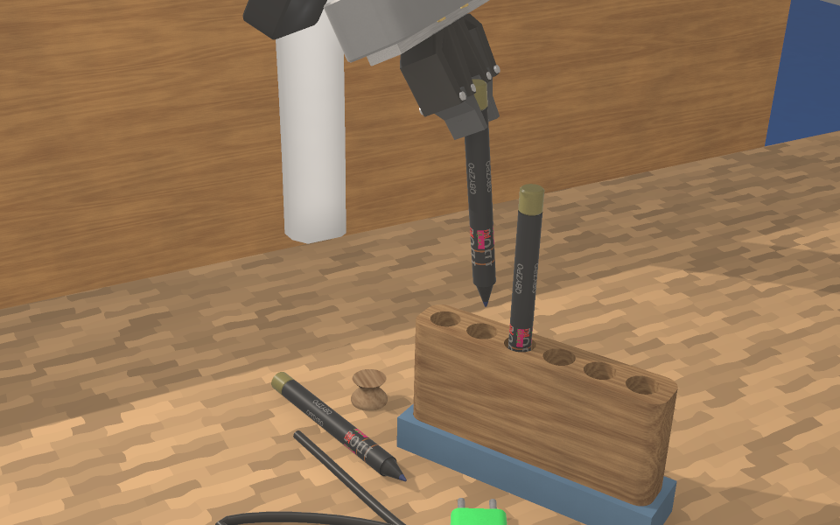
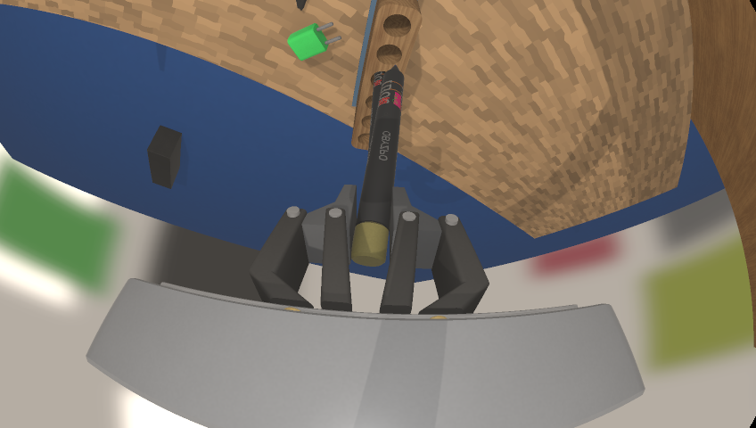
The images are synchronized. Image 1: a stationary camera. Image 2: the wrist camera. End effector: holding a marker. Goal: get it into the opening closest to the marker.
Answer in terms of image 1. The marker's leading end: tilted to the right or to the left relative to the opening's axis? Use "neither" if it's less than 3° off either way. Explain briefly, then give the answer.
Leading end at x=485, y=306
50 mm back along its center line: x=482, y=234
If it were straight, that would be at x=490, y=232
The difference has a component of 8.2 px to the left
At about 1.7 px/mm, that's 8.2 / 1.7 = 4.8 mm
Its tail end leans asin(4.8 / 50) = 6° that way, so its leading end points to the right
Final answer: Right
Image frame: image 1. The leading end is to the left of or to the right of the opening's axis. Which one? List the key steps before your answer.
Leading end at x=485, y=306, opening at x=482, y=331
Gap along the axis ≈ 15.1 mm
Pushed straight in, it lands at x=484, y=327
Its miss has a component of 2.2 px to the right
Scale that way ≈ 1.62 px/mm
Offset = 2.2 / 1.62 = 1.4 mm
Final answer: Right
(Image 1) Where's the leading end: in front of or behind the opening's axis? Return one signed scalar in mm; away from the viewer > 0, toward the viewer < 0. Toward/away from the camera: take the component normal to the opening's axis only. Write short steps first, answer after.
Image 1: leading end at x=485, y=306, opening at x=482, y=331
Image 2: leading end at x=395, y=65, opening at x=389, y=54
Let g be the gap along the axis, d the offset away from image 1's camera, and s the offset to the right in image 1
s ≈ 1.4 mm
In image 1 it looks 15.3 mm out along the axis: 0.86 g + 0.5 d = 15.3
In image 2 it looks 4.6 mm across the axis (right is positive): 0.96 d + 0.28 s = 4.6
Solving: g = 15.2 mm, d = 4.4 mm
Final answer: 4.4
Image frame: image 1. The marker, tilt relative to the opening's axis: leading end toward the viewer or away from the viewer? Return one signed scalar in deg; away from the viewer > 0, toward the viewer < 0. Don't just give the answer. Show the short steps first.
Leading end at x=485, y=306
50 mm back along its center line: x=482, y=234
If it were straight, that would be at x=490, y=232
The difference has a component of 1.8 px toward the viewer
At about 0.72 px/mm, that's 1.8 / 0.72 = 2.5 mm
Its tail end leans asin(2.5 / 50) = 3° that way, so its leading end points away from the viewer
Final answer: 3
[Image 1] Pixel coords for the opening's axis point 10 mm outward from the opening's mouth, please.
x=482, y=317
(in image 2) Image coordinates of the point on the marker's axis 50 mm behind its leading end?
x=389, y=106
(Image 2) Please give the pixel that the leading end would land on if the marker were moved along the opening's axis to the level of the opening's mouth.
x=395, y=55
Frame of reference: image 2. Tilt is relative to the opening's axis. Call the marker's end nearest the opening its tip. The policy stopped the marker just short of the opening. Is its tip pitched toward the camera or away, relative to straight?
Its tip is pitched away from the camera.
